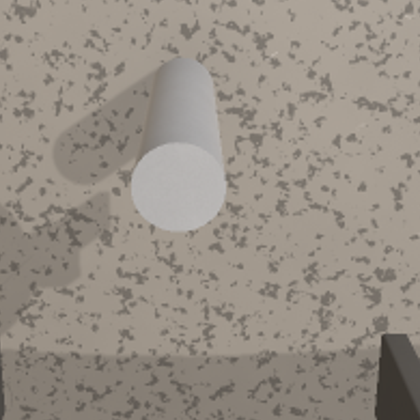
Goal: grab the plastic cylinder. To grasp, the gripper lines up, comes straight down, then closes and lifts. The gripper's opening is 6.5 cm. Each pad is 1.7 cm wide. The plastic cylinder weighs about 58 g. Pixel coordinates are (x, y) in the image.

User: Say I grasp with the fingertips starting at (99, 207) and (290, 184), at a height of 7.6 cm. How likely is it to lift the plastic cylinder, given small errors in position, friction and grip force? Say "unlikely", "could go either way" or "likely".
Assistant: unlikely
